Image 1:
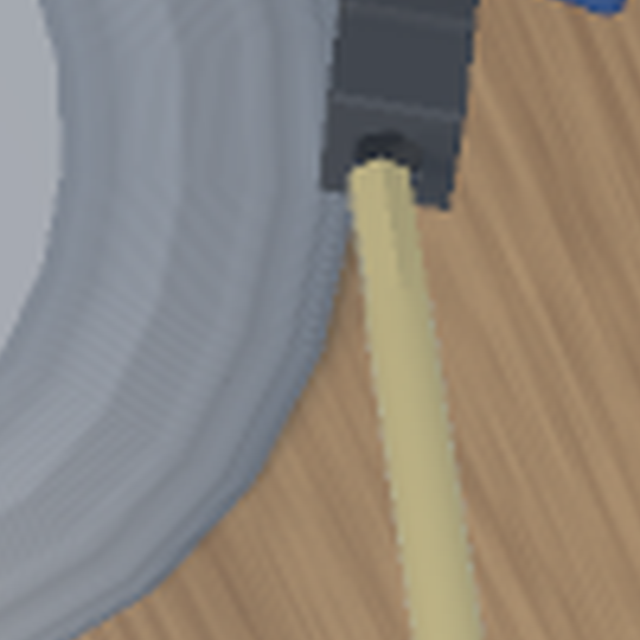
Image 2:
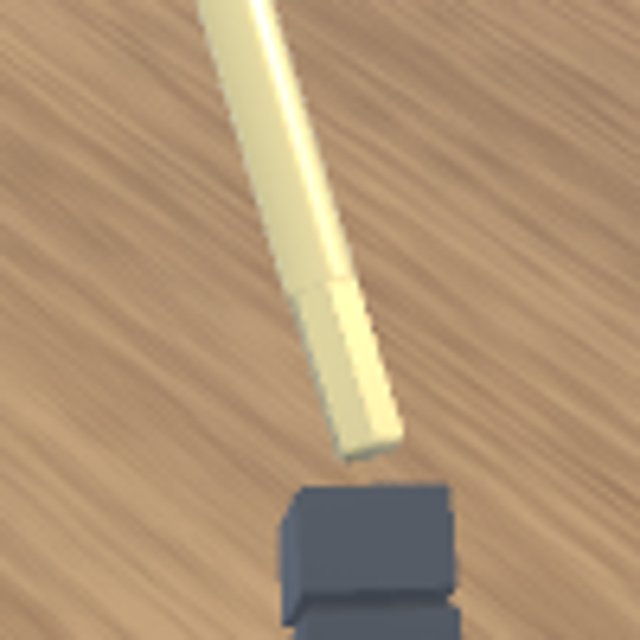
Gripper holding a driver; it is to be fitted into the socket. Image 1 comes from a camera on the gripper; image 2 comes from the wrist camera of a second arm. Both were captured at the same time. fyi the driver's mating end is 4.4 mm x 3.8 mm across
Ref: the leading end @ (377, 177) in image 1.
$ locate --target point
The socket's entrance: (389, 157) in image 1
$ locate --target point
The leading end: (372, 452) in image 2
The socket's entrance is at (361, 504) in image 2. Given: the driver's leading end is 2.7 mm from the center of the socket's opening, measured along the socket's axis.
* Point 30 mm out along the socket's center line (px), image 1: (341, 561)
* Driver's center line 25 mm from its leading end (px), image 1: (428, 511)
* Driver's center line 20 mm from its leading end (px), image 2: (274, 132)
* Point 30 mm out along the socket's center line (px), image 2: (326, 22)
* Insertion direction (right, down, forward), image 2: [0.07, 0.98, -0.17]
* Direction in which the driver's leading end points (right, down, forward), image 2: [0.29, 0.95, -0.08]
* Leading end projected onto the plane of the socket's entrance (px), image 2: (375, 497)
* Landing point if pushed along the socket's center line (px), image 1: (381, 142)
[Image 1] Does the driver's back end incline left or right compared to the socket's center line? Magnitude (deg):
Right, 13.2 degrees
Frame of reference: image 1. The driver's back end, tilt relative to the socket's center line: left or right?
Right
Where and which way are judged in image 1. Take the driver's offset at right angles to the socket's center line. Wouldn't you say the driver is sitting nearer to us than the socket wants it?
Yes
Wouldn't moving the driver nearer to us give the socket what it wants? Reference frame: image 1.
No
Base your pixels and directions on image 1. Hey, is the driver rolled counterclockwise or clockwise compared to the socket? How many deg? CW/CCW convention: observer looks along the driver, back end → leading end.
Unclear from this view: somewhere between 12.0 degrees clockwise and 23.0 degrees counterclockwise. I'd look again from closer, or from another side.
